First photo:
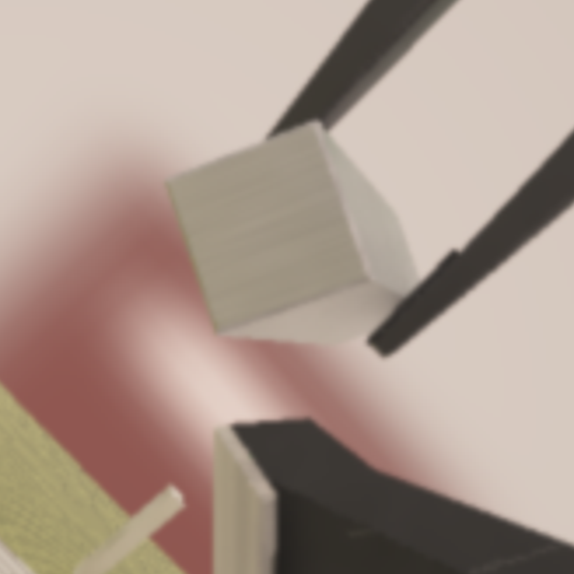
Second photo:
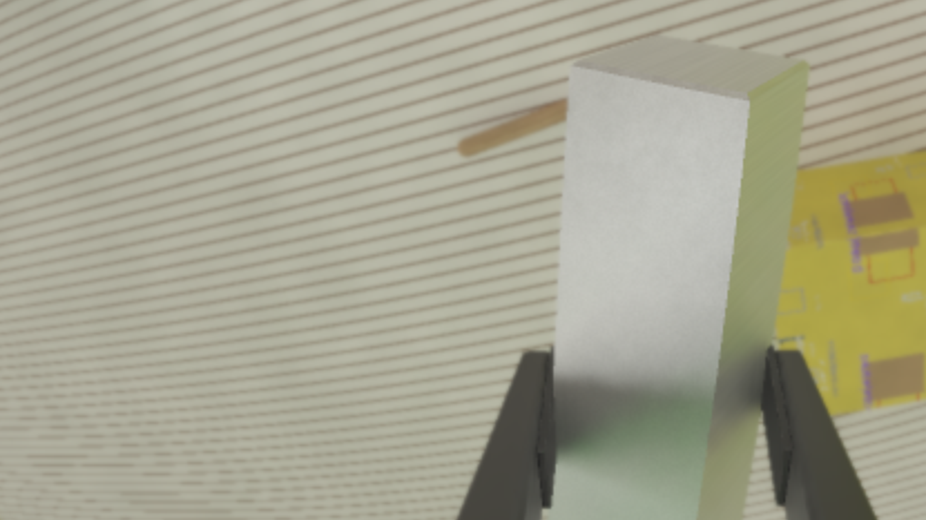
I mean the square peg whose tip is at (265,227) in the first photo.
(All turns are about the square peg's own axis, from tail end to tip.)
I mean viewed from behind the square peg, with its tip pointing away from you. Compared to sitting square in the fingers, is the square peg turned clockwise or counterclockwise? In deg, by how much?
27 deg counterclockwise
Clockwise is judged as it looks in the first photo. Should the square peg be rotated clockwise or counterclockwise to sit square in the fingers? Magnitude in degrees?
27 deg counterclockwise
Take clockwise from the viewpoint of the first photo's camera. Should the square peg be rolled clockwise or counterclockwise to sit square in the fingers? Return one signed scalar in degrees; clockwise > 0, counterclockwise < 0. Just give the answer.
-27
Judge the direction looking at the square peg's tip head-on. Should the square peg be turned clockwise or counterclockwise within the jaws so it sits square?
Counterclockwise
